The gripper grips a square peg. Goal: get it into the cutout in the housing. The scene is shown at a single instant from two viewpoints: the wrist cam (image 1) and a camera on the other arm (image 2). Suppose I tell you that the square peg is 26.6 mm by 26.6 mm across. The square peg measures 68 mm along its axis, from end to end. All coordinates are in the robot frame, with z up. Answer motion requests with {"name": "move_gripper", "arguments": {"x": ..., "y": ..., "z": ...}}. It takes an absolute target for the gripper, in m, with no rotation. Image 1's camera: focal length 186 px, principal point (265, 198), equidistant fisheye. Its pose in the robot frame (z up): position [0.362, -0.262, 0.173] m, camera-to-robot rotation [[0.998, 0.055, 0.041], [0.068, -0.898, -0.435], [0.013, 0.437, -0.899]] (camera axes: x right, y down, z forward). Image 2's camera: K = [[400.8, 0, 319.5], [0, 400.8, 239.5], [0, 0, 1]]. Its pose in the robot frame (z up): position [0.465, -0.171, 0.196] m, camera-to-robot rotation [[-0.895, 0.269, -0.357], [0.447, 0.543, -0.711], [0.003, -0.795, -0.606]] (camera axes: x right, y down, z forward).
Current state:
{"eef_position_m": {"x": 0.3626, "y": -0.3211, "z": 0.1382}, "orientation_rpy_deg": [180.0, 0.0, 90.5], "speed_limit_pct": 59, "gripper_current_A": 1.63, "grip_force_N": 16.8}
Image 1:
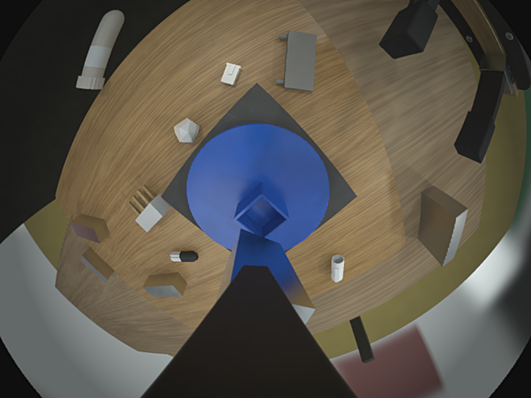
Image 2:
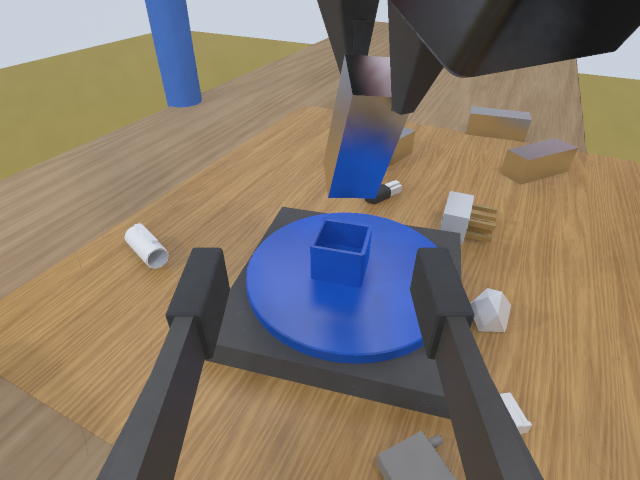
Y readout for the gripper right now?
-0.3211

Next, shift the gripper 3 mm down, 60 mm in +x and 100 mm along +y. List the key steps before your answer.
Now at {"x": 0.3626, "y": -0.3211, "z": 0.1382}
Move by {"x": 0.0600, "y": 0.1000, "z": -0.0030}
x: 0.3626 + 0.0600 = 0.4226
y: -0.3211 + 0.1000 = -0.2211
z: 0.1382 - 0.0030 = 0.1352
Final answer: {"name": "move_gripper", "arguments": {"x": 0.4226, "y": -0.2211, "z": 0.1352}}
